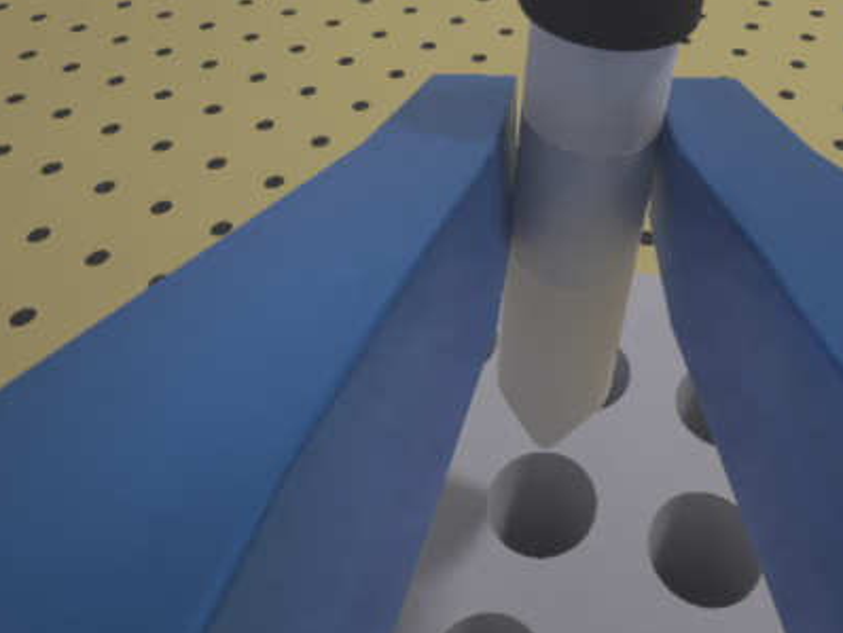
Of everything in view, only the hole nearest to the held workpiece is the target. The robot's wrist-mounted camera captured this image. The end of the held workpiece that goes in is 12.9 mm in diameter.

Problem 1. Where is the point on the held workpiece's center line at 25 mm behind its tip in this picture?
(566, 289)
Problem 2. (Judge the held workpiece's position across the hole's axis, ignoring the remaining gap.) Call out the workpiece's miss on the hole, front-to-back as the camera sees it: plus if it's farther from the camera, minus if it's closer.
+2 mm
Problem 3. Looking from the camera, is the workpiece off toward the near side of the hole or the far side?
Far side
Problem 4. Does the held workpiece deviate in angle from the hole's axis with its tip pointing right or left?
Left
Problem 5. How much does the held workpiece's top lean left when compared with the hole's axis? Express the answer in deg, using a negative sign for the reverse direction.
-5
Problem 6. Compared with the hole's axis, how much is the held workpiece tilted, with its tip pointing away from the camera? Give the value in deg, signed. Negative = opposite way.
3
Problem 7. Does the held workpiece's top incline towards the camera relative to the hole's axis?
Yes
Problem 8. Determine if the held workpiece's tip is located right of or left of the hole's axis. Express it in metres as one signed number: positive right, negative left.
0.000
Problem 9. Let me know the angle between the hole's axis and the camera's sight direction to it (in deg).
33
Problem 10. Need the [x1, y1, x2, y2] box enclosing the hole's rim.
[487, 451, 596, 558]
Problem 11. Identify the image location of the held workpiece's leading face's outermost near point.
(545, 448)
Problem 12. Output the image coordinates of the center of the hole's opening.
(542, 502)
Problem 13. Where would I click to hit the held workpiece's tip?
(544, 436)
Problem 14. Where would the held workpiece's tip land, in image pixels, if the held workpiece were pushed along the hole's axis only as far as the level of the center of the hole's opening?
(545, 490)
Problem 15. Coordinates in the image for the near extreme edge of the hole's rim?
(542, 558)
